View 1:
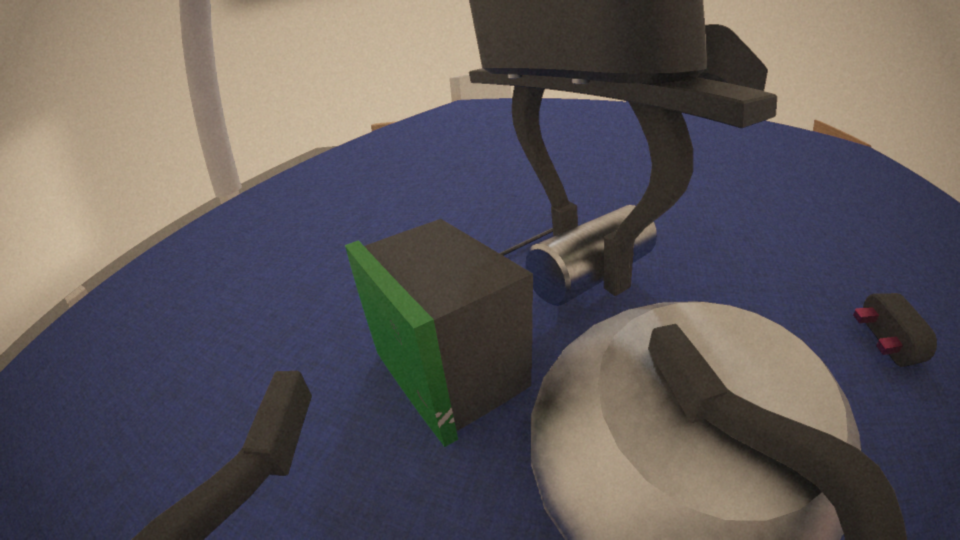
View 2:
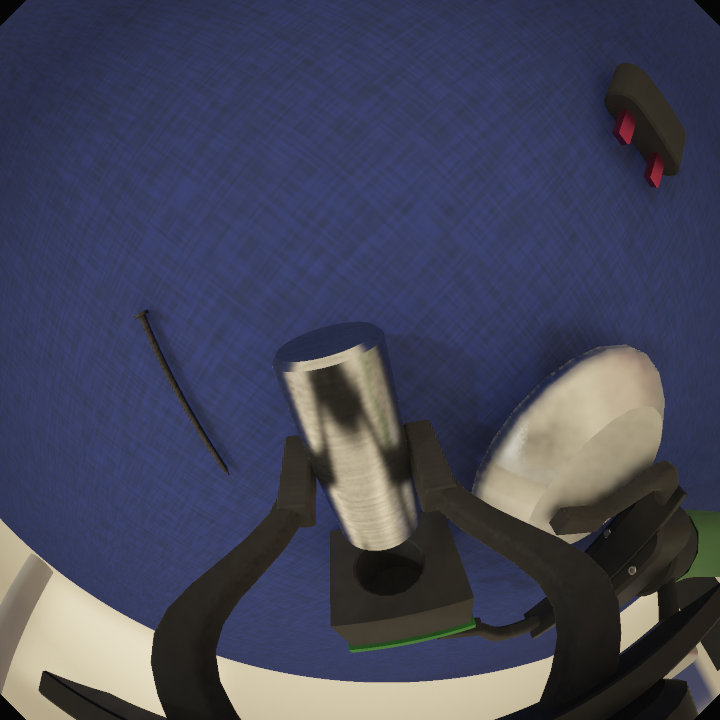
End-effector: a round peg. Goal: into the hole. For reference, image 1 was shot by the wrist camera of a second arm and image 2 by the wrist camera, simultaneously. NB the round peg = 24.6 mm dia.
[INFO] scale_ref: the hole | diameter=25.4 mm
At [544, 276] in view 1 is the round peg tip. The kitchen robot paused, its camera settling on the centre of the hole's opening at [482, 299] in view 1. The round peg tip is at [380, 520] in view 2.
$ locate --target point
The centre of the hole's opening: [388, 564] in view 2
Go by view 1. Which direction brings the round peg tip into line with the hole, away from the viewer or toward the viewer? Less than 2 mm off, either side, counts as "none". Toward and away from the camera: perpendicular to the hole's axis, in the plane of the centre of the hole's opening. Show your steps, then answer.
View 1: tip at [544, 276], hole at [482, 299]
View 2: tip at [380, 520], hole at [388, 564]
Let g be the gap along the axis, d the offset away from view 1's camera, and s the offset downward in view 1
s ≈ 2.5 mm
In view 1 it looks 24.3 mm out along the axis: 0.9 g - 0.43 d = 24.3
In view 2 it looks 14.3 mm out along the axis: 0.5 g + 0.66 d + 0.55 s = 14.3
Solving: g = 26.7 mm, d = -0.6 mm
Final answer: none
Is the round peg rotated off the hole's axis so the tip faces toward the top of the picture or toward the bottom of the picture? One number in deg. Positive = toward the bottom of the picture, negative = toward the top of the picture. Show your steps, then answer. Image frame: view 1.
Tip at [544, 276]
30 mm back along its center line: [596, 250]
If it were straight, that would be at [596, 250]
The difference has a component of 0.0 px toward the bottom of the picture
At about 2.41 px/mm, that's 0.0 / 2.41 = 0.0 mm
Its tail end leans asin(0.0 / 30) = 0° that way
Final answer: 0
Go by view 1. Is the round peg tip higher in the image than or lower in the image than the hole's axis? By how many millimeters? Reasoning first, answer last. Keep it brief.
Tip at [544, 276], hole at [482, 299]
Gap along the axis ≈ 26.5 mm
Pushed straight in, it lands at [486, 305]
Its miss has a component of 7.6 px toward the bottom of the picture
Scale that way ≈ 2.98 px/mm
Offset = 7.6 / 2.98 = 2.6 mm
Final answer: Lower, 2.6 mm
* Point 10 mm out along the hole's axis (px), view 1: [505, 287]
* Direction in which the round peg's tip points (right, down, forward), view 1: [-0.82, 0.35, -0.45]
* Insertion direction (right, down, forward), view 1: [-0.82, 0.35, -0.45]
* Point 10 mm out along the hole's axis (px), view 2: [383, 551]
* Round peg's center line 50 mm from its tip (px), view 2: [337, 380]
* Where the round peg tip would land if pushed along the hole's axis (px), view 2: [394, 560]
